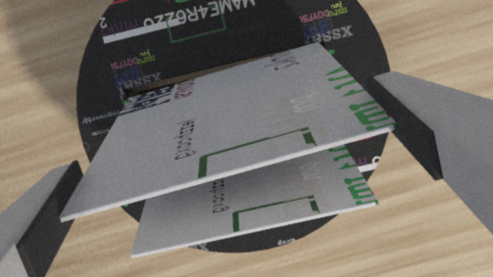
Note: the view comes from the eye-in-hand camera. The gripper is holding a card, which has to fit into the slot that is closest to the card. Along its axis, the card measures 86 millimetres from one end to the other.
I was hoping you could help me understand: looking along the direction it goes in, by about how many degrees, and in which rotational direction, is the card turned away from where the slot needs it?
3° counterclockwise
